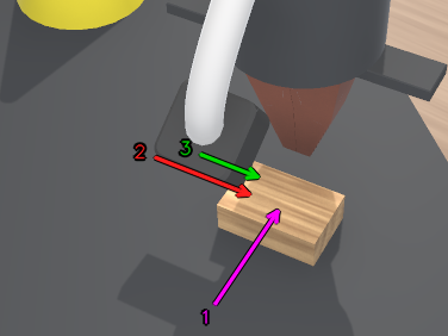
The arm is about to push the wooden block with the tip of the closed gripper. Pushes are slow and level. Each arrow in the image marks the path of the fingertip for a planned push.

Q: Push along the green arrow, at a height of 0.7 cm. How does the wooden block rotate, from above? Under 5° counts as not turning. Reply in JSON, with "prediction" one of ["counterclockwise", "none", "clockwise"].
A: {"prediction": "clockwise"}
